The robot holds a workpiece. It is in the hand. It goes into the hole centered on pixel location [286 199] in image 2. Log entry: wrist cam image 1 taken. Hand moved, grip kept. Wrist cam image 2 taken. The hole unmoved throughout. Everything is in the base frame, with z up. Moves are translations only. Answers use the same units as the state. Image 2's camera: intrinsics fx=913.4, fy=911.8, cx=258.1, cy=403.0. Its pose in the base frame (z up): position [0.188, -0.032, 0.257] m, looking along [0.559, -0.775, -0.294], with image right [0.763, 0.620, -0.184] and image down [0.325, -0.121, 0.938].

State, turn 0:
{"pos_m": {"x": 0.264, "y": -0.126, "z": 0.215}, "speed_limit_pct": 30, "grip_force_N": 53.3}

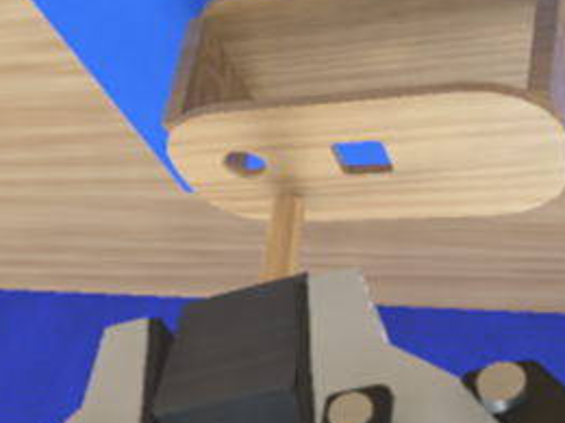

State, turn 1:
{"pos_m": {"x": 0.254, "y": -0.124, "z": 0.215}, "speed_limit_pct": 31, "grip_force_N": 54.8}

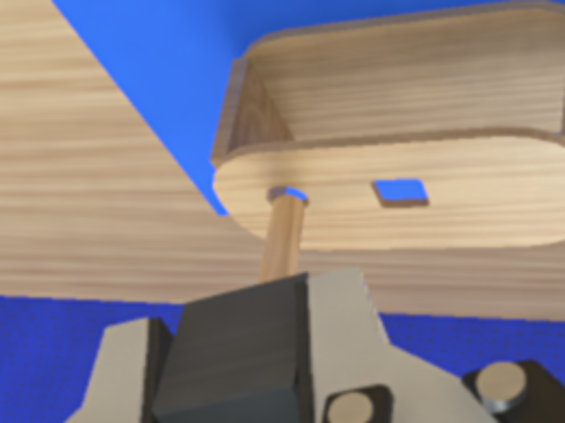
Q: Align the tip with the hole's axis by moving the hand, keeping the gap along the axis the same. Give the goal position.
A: {"x": 0.253, "y": -0.124, "z": 0.215}
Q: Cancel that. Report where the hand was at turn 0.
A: {"x": 0.264, "y": -0.126, "z": 0.215}
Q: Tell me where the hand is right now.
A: {"x": 0.254, "y": -0.124, "z": 0.215}
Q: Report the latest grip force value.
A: 54.8 N
